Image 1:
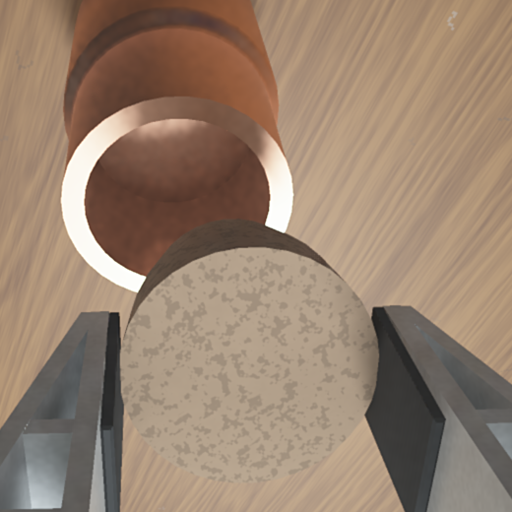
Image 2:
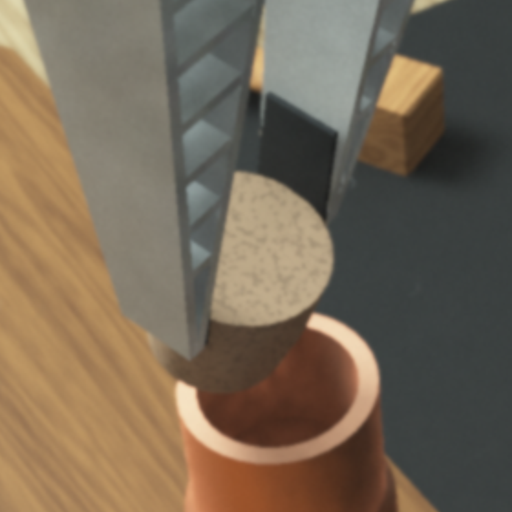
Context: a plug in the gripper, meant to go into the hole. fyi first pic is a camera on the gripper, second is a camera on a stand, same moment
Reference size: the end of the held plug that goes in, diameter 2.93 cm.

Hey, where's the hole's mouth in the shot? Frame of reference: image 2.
[277, 383]
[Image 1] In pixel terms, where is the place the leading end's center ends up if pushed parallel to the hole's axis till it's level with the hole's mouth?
[222, 237]
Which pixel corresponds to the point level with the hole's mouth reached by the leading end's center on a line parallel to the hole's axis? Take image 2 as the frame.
[225, 396]
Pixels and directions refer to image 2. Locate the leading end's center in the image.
[216, 332]
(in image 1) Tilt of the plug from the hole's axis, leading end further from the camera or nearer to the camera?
Further
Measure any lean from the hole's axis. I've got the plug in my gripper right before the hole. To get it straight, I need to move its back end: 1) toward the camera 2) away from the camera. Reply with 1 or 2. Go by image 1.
2
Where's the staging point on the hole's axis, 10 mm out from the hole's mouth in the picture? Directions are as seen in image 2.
[272, 344]
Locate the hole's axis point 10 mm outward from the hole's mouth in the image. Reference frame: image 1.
[179, 242]
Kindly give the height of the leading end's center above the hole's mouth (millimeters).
16.1
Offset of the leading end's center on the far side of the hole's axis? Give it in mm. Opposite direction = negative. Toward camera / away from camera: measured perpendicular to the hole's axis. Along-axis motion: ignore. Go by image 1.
6.9
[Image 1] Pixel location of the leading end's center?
[230, 299]
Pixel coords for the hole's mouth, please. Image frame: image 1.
[177, 206]
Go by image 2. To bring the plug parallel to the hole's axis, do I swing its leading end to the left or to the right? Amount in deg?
14° right
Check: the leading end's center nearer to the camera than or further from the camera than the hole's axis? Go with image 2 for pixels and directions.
Nearer
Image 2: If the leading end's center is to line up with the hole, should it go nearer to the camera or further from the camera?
Further
